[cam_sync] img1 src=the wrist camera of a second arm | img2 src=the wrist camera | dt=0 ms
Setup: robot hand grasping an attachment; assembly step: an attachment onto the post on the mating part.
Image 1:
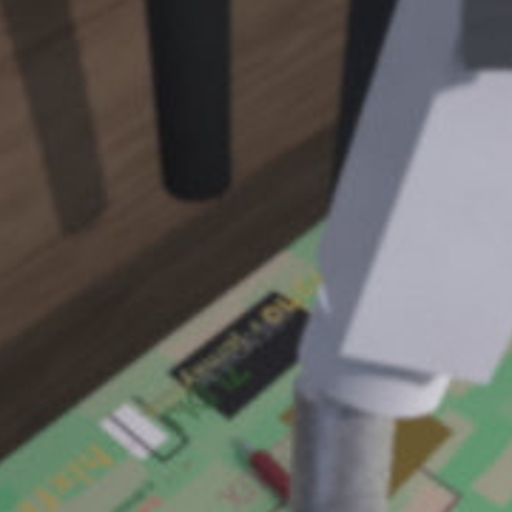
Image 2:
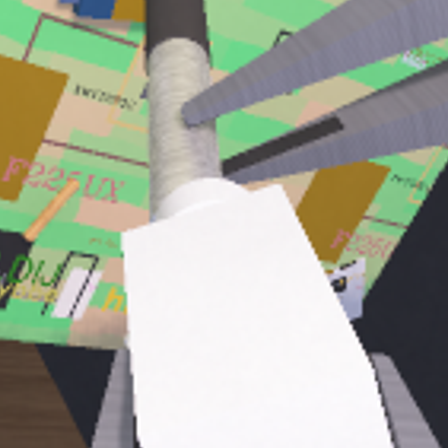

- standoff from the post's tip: 4.0 mm
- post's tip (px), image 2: (188,228)
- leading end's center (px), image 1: (368,373)

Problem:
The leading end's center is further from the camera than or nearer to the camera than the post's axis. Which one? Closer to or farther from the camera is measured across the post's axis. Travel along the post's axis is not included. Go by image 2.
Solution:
nearer
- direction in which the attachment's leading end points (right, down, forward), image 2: [-0.04, -0.41, 0.91]
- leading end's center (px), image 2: (207,228)

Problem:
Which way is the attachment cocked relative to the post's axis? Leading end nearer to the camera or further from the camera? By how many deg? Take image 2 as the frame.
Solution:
15° further

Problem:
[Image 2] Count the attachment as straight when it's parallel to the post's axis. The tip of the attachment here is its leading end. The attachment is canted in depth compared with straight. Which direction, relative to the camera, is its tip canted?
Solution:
Away from the camera
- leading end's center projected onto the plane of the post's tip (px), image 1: (366,397)
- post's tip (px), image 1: (345,385)

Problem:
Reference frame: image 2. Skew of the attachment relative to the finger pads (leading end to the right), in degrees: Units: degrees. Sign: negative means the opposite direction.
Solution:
-2
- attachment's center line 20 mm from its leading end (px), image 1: (417,250)
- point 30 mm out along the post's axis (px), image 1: (358,188)
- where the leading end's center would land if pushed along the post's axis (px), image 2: (206,215)

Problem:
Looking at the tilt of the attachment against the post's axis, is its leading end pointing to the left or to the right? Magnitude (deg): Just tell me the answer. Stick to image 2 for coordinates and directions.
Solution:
4° left

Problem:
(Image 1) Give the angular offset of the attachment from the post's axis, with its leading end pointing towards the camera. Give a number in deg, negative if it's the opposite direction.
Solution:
-5

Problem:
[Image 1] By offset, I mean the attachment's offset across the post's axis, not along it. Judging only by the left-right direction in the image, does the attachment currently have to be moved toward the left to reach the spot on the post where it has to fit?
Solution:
Yes

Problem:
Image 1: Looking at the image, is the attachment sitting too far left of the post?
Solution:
No
